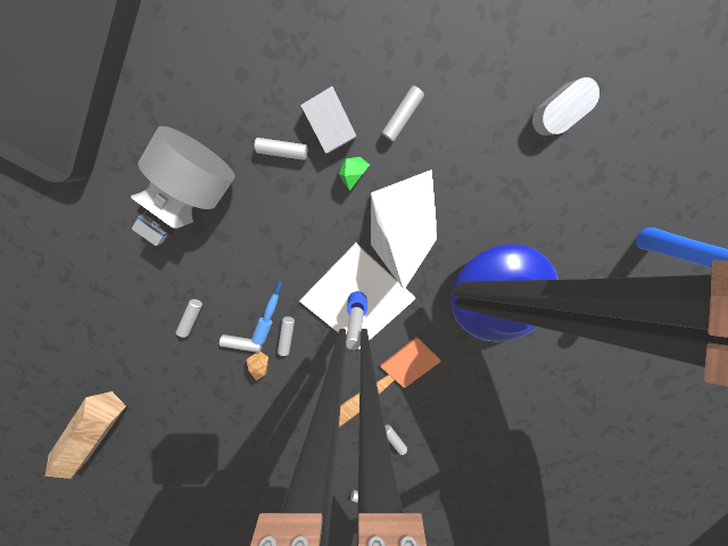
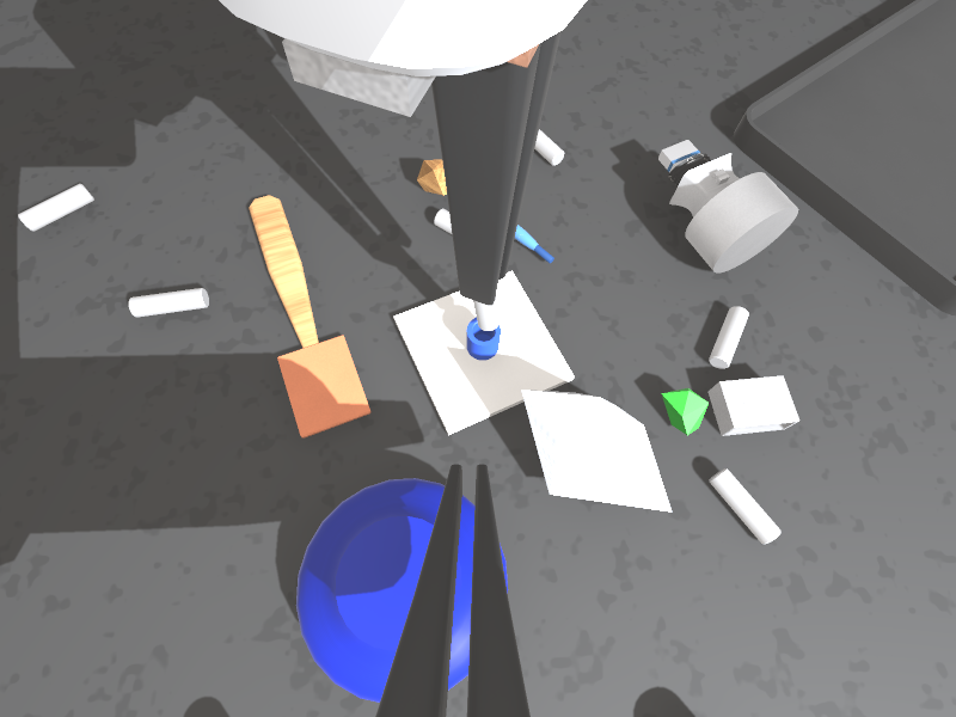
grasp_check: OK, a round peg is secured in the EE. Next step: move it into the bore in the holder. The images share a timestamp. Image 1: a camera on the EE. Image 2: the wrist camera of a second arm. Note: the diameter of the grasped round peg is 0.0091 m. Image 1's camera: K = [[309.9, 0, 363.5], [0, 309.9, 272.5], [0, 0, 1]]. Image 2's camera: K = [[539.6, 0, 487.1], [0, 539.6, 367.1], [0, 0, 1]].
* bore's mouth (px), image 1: (357, 309)
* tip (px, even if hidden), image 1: (356, 312)
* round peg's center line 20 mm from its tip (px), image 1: (354, 332)
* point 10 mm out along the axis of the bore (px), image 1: (356, 315)
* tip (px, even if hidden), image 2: (488, 323)
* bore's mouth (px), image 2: (483, 330)
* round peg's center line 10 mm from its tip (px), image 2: (486, 308)
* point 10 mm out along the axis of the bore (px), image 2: (484, 319)
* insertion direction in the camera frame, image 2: [-0.05, 0.41, 0.91]
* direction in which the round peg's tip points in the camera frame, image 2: [0.10, 0.51, 0.85]
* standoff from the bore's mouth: 8.1 mm
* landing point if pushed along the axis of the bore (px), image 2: (487, 332)
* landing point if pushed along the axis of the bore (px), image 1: (357, 306)

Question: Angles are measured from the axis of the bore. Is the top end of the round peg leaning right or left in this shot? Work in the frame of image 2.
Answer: Left.

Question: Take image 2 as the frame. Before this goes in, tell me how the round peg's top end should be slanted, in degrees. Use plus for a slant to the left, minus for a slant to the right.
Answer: -9.2°
